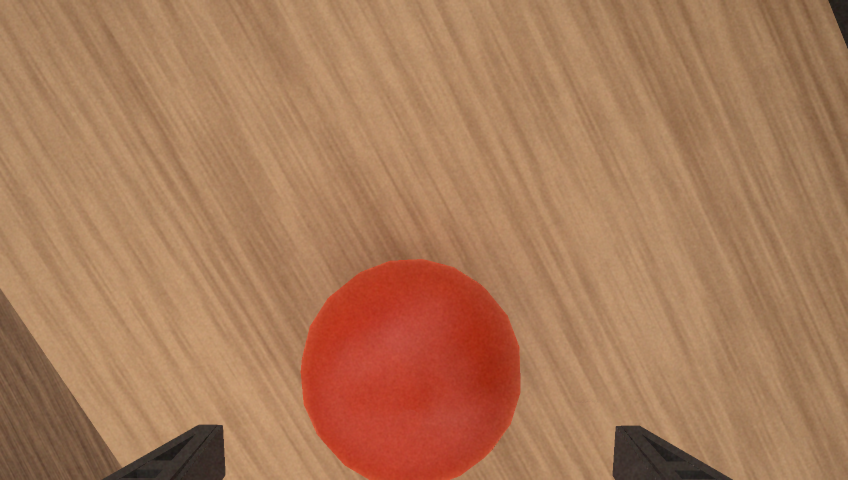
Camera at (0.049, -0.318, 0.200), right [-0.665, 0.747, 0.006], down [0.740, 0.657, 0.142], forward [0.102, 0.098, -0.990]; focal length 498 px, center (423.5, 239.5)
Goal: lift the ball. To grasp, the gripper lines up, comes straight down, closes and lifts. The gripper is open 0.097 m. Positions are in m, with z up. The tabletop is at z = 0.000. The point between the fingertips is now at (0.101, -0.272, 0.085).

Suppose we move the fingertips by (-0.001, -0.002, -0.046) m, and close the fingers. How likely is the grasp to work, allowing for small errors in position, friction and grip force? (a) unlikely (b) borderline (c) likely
c

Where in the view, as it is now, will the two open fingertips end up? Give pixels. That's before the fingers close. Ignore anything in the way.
(275, 367) and (560, 368)

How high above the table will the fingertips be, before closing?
0.039 m
